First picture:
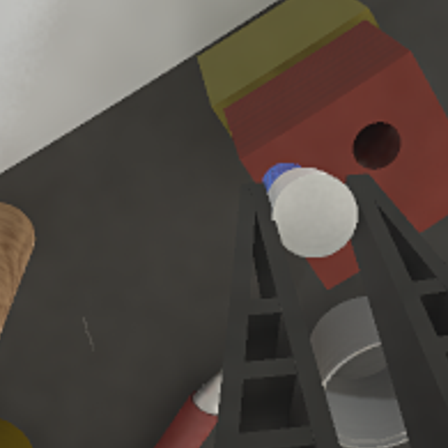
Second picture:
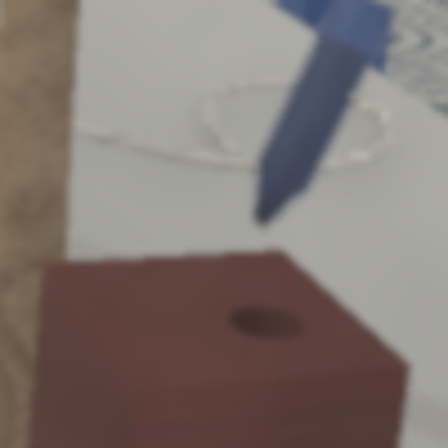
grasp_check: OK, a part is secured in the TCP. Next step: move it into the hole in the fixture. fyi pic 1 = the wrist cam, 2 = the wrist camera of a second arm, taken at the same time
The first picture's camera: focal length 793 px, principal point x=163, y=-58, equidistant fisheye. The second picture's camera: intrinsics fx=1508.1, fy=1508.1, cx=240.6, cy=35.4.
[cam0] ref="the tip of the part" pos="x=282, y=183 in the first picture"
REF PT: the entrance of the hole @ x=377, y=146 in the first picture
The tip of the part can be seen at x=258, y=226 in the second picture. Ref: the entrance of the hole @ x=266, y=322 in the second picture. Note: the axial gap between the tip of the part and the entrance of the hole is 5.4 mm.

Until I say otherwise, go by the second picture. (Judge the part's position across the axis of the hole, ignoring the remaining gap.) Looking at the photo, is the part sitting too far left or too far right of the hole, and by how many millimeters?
Too far left, 2.4 mm

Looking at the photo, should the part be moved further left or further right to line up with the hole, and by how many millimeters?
Further right, 2.4 mm

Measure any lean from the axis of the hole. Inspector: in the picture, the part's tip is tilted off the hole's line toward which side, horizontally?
Left

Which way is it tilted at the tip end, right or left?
left

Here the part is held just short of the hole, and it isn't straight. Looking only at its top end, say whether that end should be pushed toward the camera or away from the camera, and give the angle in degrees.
Toward the camera, 4°

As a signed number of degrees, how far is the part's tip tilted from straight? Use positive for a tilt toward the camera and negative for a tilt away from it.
+4°

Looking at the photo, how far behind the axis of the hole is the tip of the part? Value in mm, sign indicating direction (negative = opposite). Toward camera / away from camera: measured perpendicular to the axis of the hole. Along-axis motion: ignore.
19.6

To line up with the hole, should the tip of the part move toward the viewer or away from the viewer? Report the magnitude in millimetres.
19.6 mm toward
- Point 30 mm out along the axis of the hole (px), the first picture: x=429, y=209
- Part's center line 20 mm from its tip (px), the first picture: x=292, y=193
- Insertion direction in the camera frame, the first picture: [-0.03, -0.10, 0.99]
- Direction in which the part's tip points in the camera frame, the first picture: [0.07, 0.22, 0.97]
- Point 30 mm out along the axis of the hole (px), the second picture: x=292, y=92
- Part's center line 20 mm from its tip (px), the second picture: x=321, y=97
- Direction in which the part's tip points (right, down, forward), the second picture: [-0.42, 0.89, 0.16]
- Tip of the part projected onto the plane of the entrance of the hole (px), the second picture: x=254, y=263
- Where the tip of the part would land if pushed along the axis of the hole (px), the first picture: x=277, y=172

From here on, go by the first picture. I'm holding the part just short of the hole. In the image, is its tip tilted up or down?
Down
